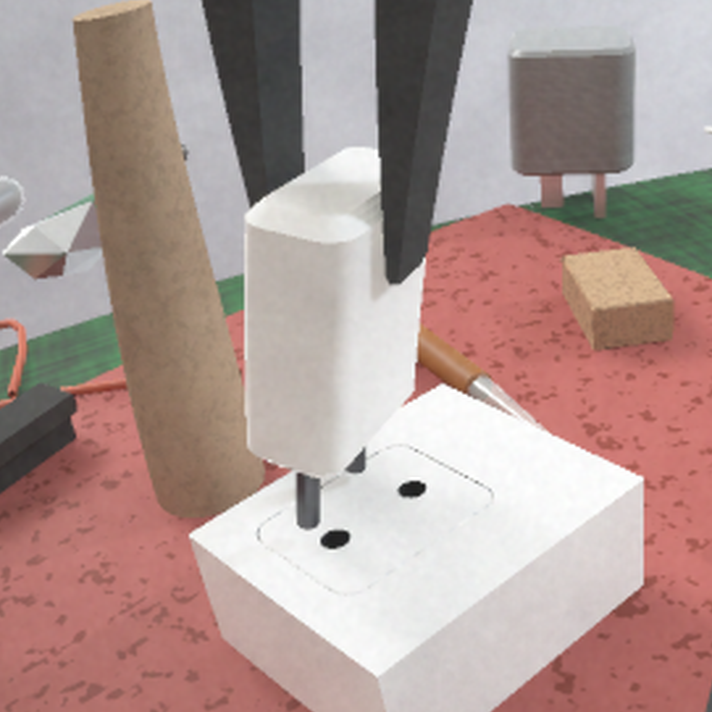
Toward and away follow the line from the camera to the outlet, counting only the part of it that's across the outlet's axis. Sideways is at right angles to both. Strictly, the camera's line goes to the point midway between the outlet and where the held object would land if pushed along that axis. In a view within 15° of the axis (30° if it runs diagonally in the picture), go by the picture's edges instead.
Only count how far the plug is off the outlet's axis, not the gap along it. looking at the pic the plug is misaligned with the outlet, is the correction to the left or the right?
to the right
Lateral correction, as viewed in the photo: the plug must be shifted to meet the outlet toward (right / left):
Right
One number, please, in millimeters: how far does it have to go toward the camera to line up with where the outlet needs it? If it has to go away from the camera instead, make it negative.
+5.1 mm
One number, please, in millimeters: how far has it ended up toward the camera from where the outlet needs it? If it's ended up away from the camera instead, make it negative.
-5.1 mm
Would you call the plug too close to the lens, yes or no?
No
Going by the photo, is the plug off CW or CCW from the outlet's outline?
It's off 24° CCW.
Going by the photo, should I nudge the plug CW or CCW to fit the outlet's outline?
Nudge it 24° CW.
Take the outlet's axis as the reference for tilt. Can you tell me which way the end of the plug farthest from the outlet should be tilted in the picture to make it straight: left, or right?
Left
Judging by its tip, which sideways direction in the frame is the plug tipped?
Left
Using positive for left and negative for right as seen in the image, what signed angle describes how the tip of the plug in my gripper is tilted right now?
10°
